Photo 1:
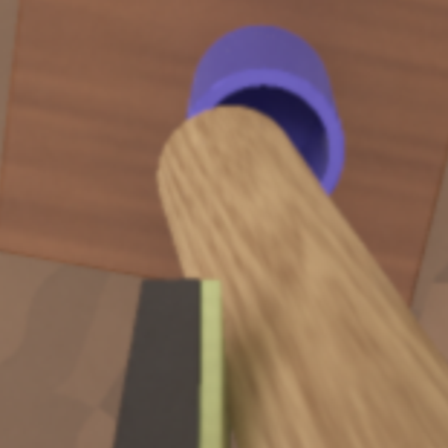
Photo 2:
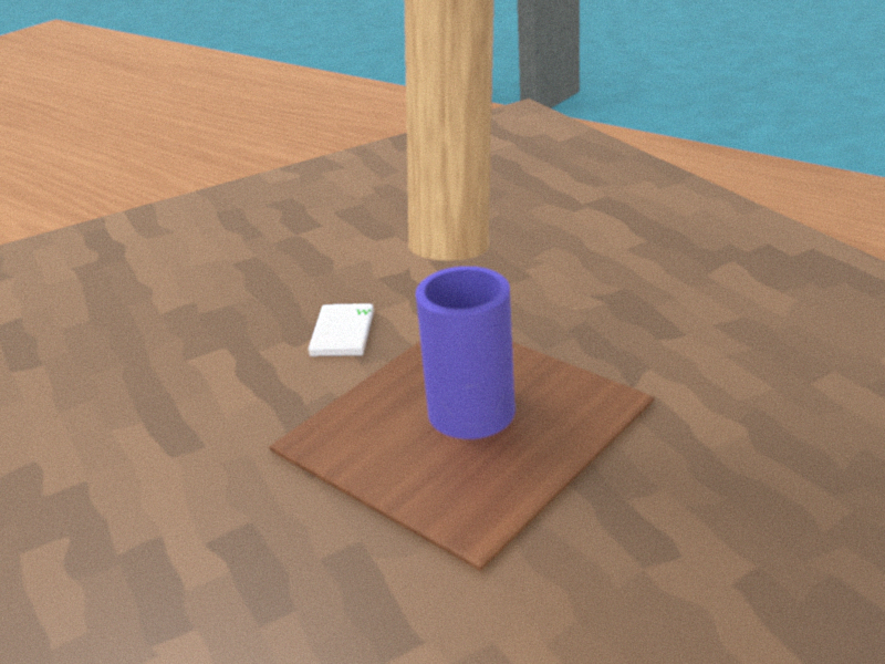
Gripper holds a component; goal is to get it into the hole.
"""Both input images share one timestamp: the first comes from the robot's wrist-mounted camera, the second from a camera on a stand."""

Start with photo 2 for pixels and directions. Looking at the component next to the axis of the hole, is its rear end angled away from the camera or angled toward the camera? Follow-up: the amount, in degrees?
Away, 7 degrees
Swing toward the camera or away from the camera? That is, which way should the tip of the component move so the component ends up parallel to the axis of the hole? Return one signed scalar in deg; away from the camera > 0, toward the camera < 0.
+7
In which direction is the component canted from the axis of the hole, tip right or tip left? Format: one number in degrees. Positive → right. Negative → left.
-4
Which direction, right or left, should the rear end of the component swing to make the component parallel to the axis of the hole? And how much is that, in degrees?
Left, 4 degrees
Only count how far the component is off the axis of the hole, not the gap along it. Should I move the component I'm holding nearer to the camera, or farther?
I should move it farther.
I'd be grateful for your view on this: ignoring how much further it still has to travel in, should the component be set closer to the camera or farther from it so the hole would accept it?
farther
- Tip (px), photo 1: [228, 177]
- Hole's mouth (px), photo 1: [263, 151]
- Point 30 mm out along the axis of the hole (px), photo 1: [265, 214]
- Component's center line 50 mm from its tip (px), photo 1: [296, 315]
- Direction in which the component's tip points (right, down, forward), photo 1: [-0.19, -0.41, 0.89]
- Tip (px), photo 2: [448, 245]
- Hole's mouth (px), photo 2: [462, 288]
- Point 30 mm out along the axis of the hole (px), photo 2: [454, 171]
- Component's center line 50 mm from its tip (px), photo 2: [449, 14]
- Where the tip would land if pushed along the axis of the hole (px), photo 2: [452, 297]
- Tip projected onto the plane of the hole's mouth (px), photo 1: [229, 150]
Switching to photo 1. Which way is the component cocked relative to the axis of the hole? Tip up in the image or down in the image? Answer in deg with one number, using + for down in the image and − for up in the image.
0
